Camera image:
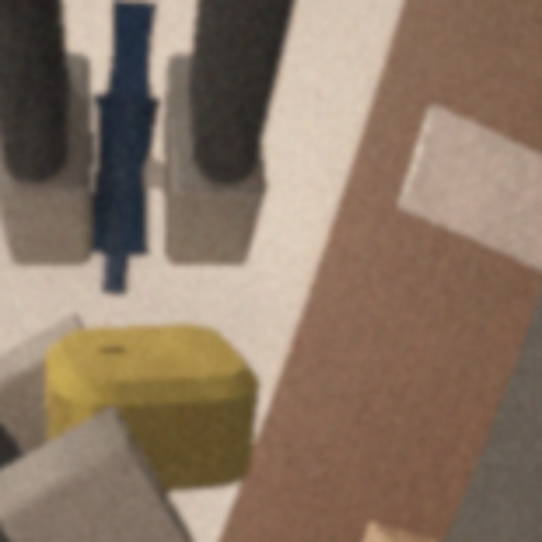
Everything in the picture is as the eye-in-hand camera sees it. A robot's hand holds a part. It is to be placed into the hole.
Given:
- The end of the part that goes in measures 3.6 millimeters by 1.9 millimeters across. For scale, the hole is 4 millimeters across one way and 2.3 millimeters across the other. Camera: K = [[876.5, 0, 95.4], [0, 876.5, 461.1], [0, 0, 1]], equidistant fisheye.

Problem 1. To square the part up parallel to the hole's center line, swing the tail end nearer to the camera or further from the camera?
nearer
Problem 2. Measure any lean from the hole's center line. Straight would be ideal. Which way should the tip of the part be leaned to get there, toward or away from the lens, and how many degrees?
Away from the lens, 7°
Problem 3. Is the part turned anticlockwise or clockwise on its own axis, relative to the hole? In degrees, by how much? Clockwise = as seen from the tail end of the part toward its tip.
Unclear from this view: probably between 33° clockwise and 31° anticlockwise. A closer look or another angle would help.
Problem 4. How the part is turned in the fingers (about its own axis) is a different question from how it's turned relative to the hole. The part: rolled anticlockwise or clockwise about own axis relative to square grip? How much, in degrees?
Hard to tell from this view: probably between 41° clockwise and 23° anticlockwise. I'd look again from closer, or from another side.
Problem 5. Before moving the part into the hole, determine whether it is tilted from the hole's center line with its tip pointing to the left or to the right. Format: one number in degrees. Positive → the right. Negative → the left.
-3
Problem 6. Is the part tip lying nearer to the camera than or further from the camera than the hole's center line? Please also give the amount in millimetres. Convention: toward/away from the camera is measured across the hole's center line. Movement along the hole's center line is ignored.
further, 3.7 mm
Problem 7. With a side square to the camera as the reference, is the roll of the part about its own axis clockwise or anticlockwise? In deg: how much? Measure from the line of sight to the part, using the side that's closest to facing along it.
Hard to tell from this view: somewhere between 19° clockwise and 45° anticlockwise. A closer look or another angle would help.
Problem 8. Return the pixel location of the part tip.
(114, 293)
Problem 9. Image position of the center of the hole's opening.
(113, 350)
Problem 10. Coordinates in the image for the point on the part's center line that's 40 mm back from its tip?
(134, 10)
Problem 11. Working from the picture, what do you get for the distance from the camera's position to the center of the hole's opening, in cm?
12.4 cm
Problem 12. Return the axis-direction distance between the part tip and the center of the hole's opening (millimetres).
7.2 mm
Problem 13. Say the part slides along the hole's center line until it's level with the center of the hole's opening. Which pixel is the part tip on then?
(113, 340)
